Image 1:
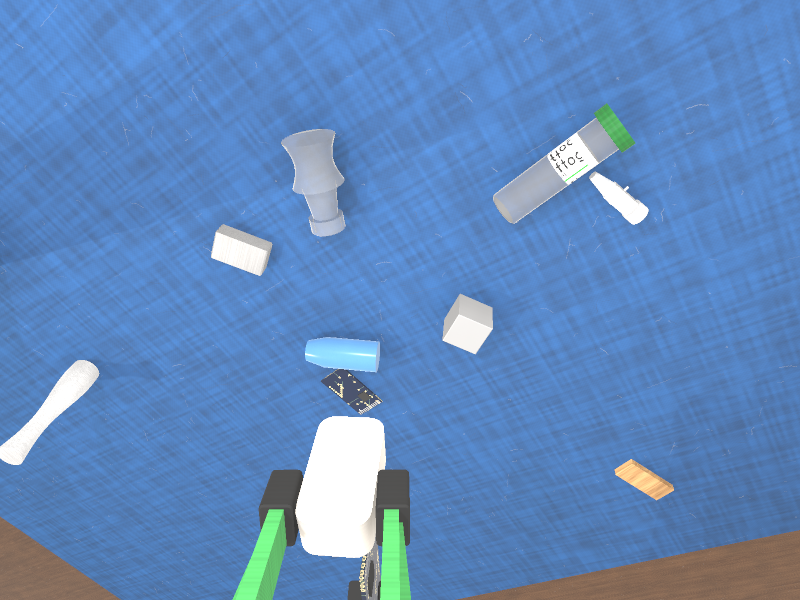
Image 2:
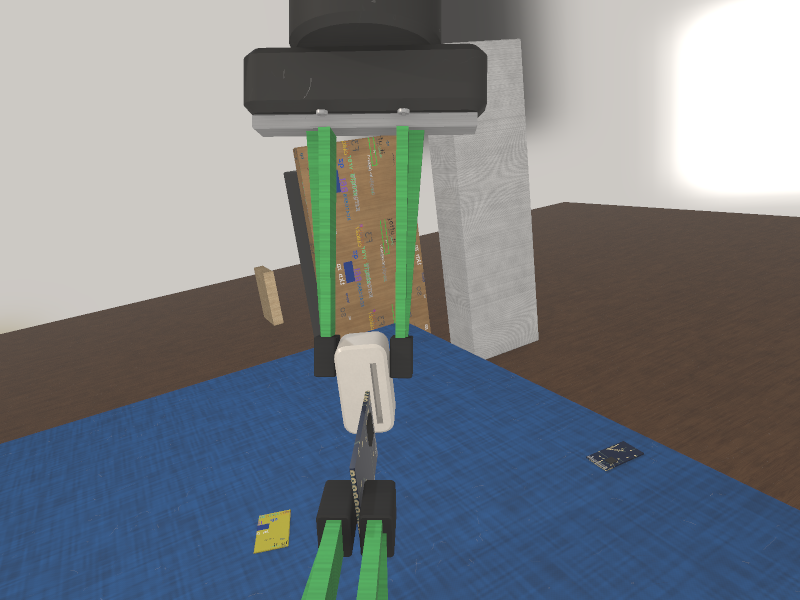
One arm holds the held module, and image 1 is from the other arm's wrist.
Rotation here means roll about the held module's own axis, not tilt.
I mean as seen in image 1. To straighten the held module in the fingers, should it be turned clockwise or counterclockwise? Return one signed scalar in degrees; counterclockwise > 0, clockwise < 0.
+4
